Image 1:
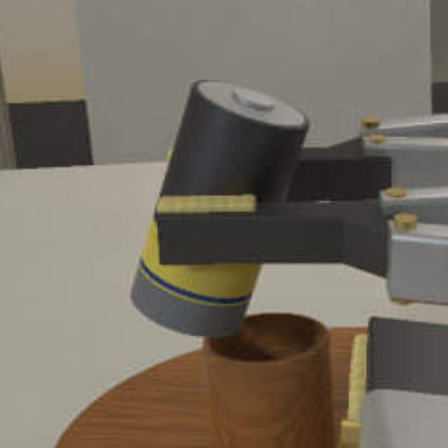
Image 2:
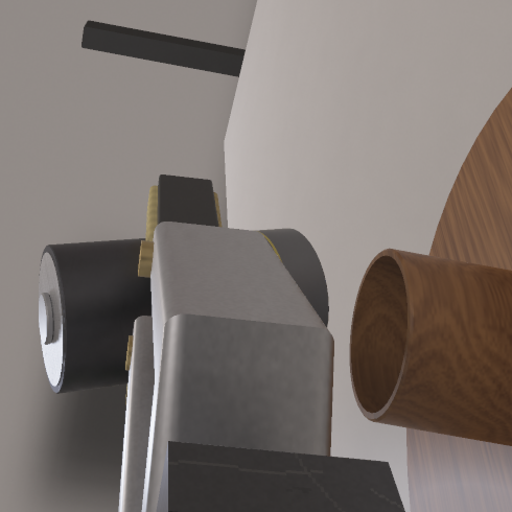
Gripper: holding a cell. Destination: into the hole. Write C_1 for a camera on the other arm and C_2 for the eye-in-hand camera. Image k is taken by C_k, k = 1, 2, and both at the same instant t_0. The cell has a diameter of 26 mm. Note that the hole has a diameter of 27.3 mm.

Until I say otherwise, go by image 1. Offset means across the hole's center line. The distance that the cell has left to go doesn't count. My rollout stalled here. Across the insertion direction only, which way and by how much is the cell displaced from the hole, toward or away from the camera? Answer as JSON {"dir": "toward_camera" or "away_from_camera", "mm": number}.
{"dir": "toward_camera", "mm": 6}
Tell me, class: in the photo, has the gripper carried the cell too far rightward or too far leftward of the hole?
It has carried it too far leftward.
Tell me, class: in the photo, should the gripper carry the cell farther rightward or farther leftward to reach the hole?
It should carry it farther rightward.
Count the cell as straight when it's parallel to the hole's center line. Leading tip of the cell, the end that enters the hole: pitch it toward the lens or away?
Toward the lens
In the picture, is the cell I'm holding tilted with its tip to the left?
Yes
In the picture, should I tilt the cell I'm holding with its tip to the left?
No
